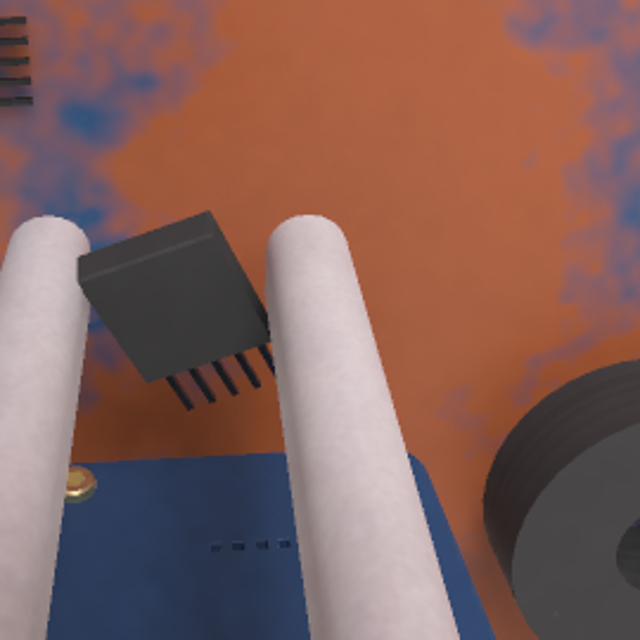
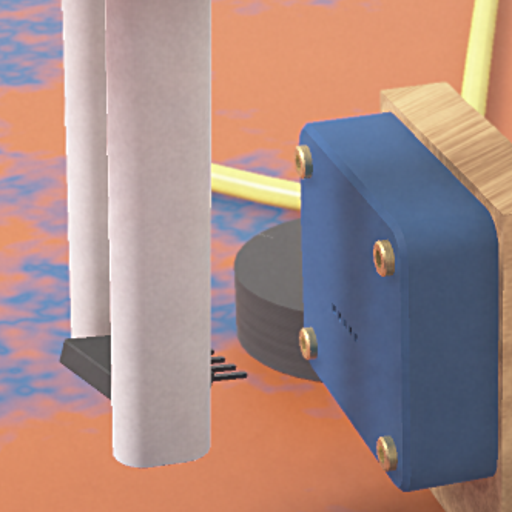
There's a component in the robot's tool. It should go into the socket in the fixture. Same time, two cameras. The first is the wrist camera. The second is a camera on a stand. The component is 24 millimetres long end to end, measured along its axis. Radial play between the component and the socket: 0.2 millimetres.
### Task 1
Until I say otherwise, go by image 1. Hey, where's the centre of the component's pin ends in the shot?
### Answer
x=235, y=392

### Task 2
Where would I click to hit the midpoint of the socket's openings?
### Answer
x=261, y=544

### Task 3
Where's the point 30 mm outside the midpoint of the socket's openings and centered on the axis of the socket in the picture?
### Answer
x=268, y=307

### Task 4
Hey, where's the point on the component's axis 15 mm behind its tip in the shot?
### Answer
x=180, y=305

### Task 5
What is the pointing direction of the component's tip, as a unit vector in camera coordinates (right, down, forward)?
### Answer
[0.36, 0.73, 0.58]

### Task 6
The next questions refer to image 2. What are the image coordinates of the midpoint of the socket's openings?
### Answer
x=344, y=323

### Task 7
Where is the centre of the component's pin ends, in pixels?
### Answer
x=223, y=359

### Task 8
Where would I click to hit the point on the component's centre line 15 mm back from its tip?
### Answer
x=141, y=367

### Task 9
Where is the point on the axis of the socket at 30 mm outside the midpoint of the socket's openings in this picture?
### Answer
x=144, y=355

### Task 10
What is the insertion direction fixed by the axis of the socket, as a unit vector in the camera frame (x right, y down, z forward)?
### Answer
[0.95, -0.14, 0.29]

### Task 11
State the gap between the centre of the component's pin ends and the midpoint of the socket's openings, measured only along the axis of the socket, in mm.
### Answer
19.2

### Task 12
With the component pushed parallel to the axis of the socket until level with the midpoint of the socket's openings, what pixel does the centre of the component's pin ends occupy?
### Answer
x=351, y=338

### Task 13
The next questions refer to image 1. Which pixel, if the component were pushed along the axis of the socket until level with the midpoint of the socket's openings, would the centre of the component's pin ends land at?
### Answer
x=232, y=538

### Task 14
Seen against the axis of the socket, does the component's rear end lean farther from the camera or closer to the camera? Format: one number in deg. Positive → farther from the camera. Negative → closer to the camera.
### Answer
-20

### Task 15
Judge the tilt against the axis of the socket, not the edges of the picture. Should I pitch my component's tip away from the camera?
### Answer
No.

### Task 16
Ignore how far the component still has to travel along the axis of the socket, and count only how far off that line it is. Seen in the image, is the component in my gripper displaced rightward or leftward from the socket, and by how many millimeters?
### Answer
Leftward, 3.2 mm

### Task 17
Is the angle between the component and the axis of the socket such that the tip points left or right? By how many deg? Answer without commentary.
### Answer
21° right

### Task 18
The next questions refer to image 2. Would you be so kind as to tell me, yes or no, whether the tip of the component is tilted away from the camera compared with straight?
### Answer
Yes

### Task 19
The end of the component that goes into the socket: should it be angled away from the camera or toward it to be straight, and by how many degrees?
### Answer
Toward the camera, 29°
